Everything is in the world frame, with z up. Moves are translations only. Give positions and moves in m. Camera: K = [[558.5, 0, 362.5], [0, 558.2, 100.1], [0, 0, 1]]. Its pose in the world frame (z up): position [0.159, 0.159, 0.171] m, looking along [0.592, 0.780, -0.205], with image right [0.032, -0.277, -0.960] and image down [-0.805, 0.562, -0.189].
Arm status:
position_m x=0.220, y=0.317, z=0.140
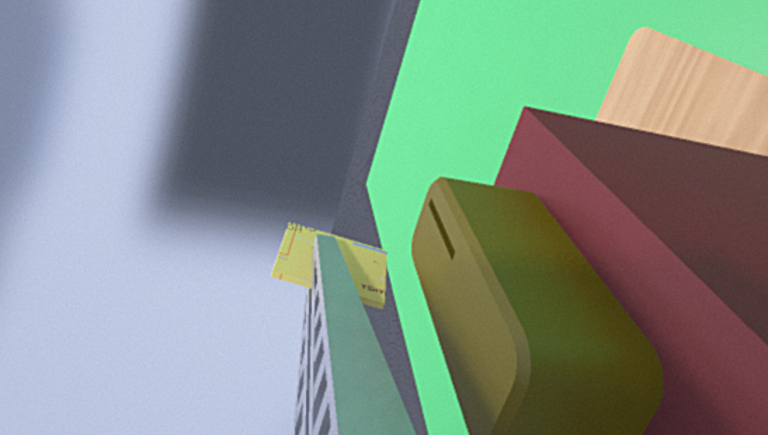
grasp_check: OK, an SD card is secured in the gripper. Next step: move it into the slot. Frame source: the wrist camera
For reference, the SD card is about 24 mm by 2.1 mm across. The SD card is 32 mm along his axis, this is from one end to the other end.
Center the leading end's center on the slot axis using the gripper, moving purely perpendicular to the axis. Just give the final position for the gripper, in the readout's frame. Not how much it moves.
x=0.224, y=0.287, z=0.140
